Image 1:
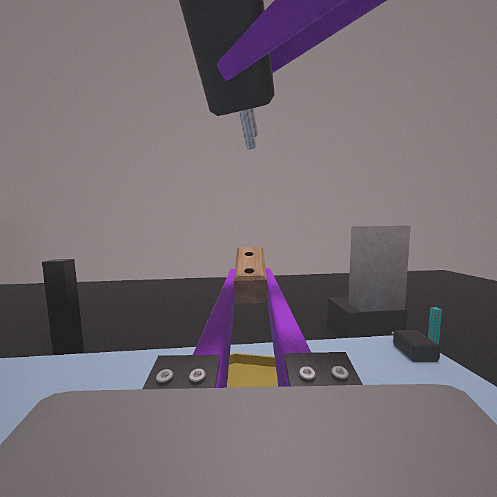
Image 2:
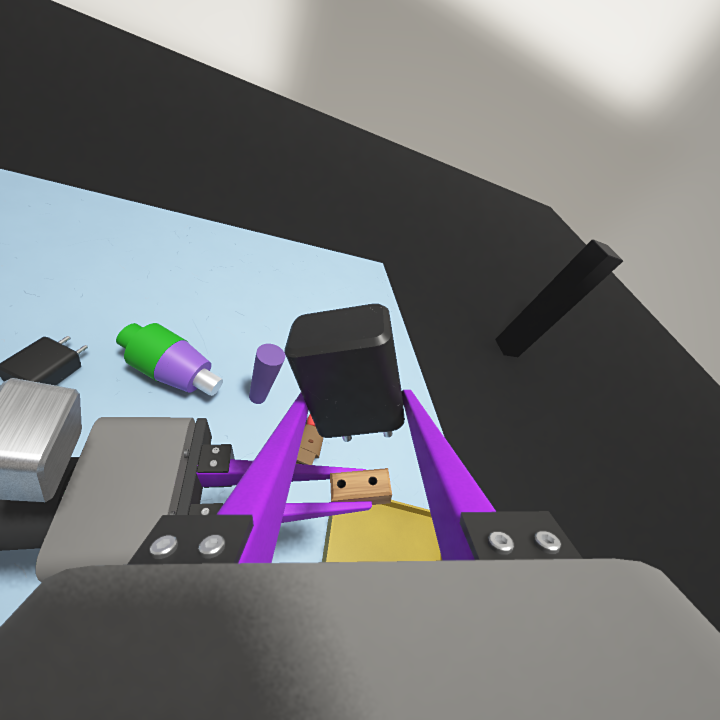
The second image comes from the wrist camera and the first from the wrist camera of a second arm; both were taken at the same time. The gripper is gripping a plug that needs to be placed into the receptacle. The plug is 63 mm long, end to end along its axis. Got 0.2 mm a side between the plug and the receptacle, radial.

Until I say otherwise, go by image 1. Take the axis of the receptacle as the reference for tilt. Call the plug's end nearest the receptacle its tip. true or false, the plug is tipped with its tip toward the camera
false
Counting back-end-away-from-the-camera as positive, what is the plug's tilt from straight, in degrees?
-11 degrees
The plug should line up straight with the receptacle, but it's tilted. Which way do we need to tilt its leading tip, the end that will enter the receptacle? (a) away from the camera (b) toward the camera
b
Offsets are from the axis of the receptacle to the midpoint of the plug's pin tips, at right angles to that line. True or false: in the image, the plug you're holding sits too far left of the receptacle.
False
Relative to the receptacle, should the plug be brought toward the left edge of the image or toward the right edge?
It should be brought toward the left edge.
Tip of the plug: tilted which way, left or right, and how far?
11° to the right
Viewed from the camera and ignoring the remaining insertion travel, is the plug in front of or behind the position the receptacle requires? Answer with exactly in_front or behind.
behind
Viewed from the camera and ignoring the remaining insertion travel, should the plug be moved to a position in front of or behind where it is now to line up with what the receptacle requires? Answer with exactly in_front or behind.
in_front
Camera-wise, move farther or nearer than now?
Nearer
